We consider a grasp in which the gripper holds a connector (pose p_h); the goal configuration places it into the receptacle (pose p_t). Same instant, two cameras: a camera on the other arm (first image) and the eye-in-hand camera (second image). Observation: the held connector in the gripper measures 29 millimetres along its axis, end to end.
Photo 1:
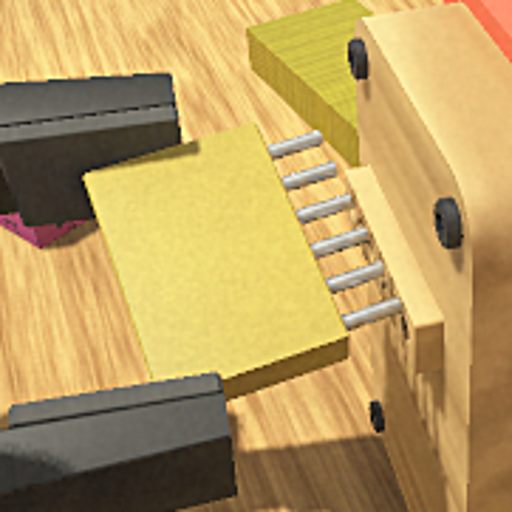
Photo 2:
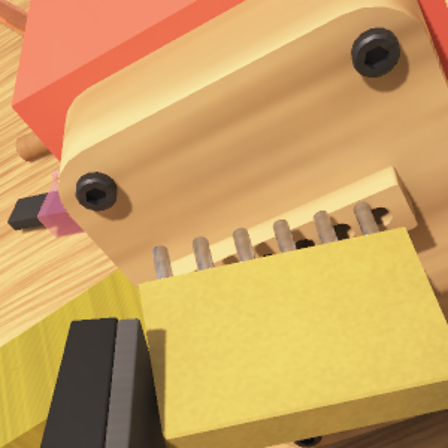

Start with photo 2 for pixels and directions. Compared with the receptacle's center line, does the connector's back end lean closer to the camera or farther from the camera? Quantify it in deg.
Farther, 2 degrees

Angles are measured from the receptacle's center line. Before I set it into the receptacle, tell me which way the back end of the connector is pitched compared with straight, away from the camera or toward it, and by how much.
Away from the camera by 2°
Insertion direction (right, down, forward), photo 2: [-0.03, -0.81, 0.59]
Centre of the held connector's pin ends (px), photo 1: (358, 217)

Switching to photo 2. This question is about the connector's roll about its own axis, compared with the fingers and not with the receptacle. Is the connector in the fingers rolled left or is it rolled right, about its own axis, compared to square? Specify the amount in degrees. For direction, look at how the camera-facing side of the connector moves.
0 degrees

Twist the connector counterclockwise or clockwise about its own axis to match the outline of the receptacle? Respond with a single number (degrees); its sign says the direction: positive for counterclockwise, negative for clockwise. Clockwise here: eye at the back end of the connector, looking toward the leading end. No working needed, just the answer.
22
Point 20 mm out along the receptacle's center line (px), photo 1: (218, 295)
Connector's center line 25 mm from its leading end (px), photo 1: (157, 283)
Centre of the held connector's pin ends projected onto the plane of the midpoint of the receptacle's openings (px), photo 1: (374, 214)

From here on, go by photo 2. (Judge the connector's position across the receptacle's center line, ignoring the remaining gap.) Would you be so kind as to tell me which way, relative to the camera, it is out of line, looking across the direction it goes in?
Toward the camera

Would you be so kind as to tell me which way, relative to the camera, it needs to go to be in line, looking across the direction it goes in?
Away from the camera
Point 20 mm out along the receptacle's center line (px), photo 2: (301, 376)
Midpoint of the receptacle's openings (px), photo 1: (376, 265)
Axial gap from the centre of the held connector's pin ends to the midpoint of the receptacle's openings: 2 mm

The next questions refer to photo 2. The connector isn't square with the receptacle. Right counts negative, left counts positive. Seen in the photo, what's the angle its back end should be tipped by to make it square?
8°
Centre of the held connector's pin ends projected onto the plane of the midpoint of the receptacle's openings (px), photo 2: (259, 218)
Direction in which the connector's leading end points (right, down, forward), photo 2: [-0.16, -0.80, 0.57]
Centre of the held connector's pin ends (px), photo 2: (260, 229)
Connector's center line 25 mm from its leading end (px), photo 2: (307, 390)
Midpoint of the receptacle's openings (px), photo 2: (286, 256)
